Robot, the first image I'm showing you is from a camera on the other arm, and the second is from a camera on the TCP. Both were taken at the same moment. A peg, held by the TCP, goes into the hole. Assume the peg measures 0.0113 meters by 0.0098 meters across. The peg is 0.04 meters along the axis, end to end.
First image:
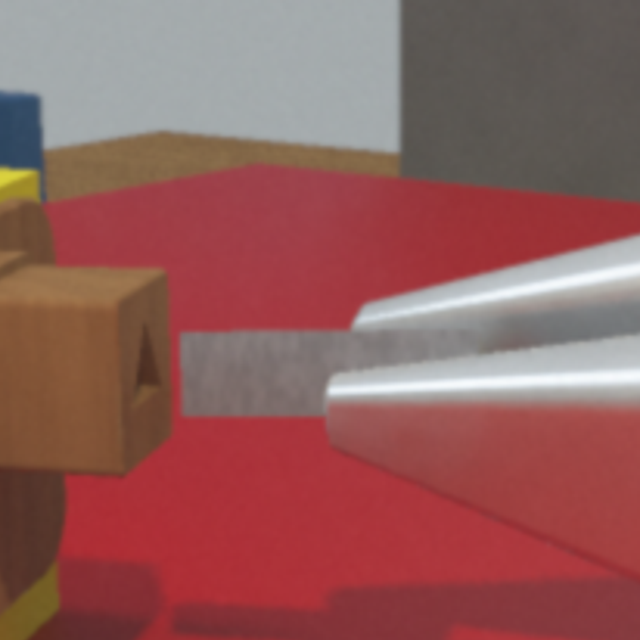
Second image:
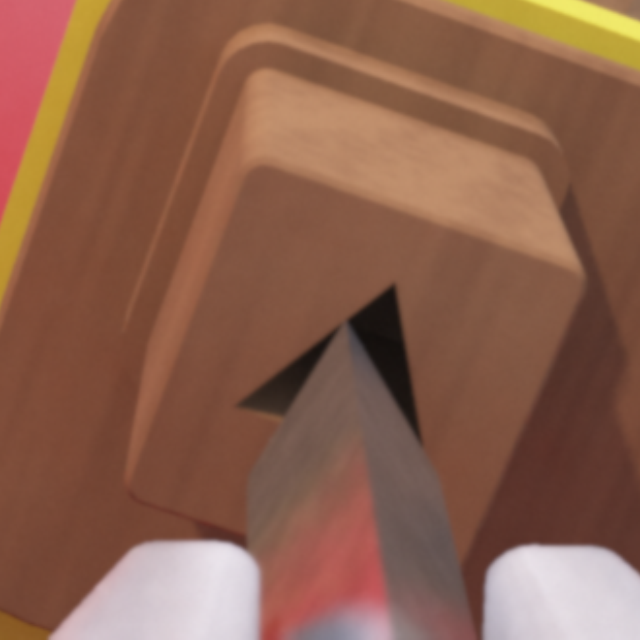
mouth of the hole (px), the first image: (146, 371)
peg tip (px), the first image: (188, 372)
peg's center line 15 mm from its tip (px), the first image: (295, 372)
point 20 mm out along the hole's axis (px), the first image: (287, 377)
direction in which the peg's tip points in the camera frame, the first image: [-0.95, 0.00, 0.32]
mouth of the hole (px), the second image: (351, 387)
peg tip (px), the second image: (344, 424)
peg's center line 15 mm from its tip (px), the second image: (358, 544)
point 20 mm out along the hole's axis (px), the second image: (366, 553)
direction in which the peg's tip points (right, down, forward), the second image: [-0.02, -0.24, 0.97]
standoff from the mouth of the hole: 6.3 mm
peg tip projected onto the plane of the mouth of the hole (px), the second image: (340, 378)
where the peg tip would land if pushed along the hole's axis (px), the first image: (144, 370)
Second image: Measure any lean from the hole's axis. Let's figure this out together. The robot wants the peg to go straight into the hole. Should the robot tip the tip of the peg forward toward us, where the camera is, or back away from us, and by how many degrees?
Forward toward us, 3 degrees.
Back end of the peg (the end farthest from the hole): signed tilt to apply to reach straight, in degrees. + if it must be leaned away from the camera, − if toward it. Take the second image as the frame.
3°
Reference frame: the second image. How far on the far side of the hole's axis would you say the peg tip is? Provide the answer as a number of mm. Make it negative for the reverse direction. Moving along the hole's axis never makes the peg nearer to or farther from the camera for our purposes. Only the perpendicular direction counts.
-0.7
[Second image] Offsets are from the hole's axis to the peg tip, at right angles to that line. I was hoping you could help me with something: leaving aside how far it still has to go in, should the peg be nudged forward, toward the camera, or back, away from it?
back
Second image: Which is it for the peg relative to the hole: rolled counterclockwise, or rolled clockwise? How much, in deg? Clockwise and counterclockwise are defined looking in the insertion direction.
counterclockwise, 20°
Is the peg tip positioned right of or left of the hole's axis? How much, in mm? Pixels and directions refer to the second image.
left, 0.7 mm
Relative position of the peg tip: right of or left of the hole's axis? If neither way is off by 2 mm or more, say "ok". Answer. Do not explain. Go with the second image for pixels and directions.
ok
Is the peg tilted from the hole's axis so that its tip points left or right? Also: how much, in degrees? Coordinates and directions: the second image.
left, 1°
